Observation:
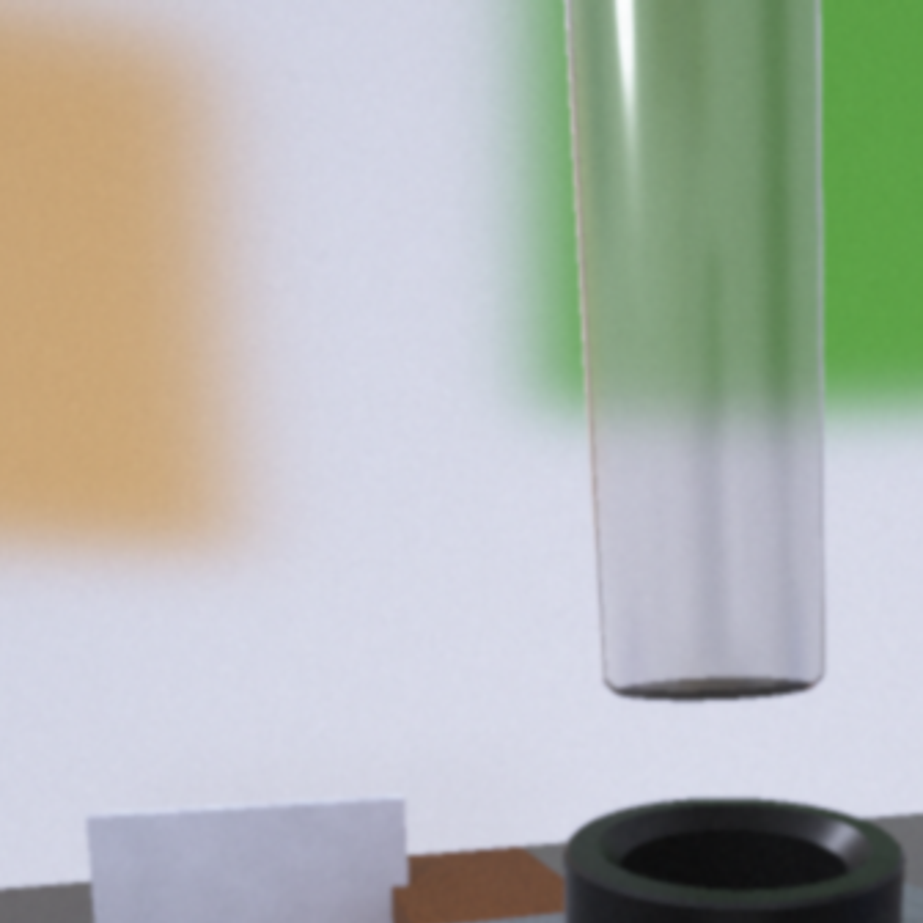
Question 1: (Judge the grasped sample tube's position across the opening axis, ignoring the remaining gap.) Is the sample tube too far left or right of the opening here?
left
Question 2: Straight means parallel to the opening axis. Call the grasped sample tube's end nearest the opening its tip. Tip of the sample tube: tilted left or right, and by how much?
Right by 2.7°
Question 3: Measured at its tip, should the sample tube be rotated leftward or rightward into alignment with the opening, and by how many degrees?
Leftward, 2.7°
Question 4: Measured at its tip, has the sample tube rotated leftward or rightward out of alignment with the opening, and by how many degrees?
Rightward, 2.7°
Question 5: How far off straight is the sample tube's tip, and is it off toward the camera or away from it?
3.2°, toward the camera
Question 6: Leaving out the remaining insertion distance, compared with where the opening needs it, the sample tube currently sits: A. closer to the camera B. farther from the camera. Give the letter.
B
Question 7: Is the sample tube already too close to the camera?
No
